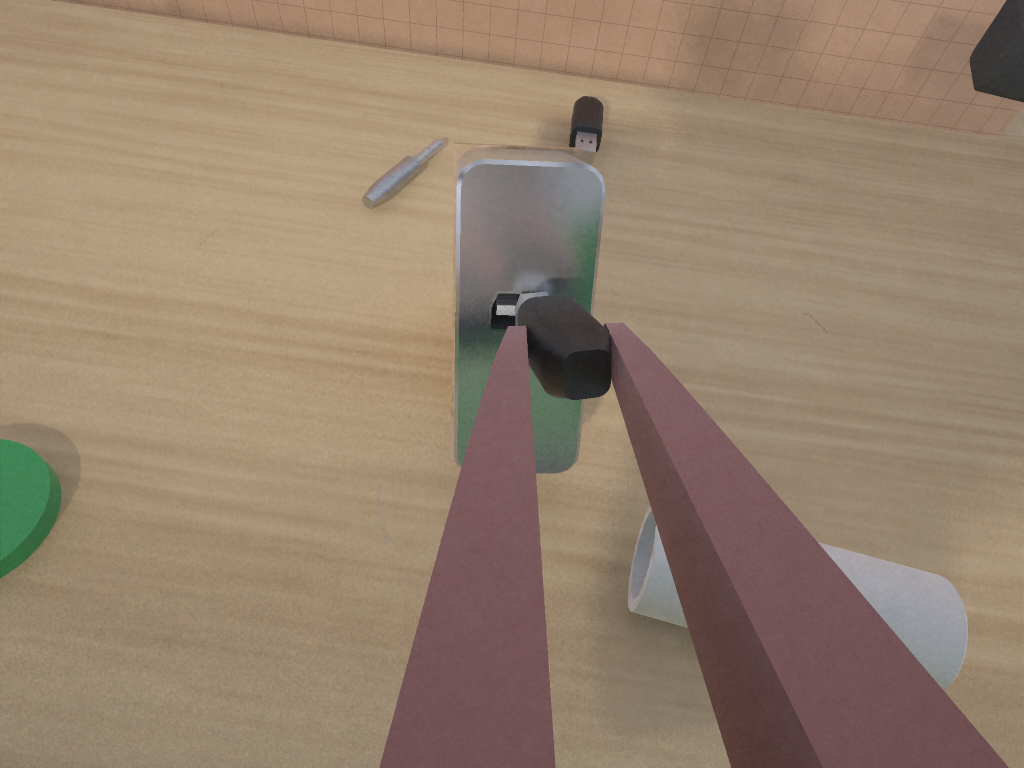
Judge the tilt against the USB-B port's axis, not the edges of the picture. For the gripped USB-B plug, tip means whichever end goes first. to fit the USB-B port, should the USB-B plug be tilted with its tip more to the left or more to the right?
right
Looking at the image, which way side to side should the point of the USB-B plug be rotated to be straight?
Right
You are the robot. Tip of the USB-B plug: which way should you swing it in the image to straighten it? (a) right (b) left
a
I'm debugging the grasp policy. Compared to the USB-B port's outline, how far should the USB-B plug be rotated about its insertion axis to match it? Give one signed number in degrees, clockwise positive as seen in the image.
5°
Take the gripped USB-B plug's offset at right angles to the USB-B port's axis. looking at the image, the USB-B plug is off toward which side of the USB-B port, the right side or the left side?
the right side
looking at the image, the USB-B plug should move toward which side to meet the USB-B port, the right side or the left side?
the left side
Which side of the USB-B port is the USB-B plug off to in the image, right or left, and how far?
Right, 4.6 mm
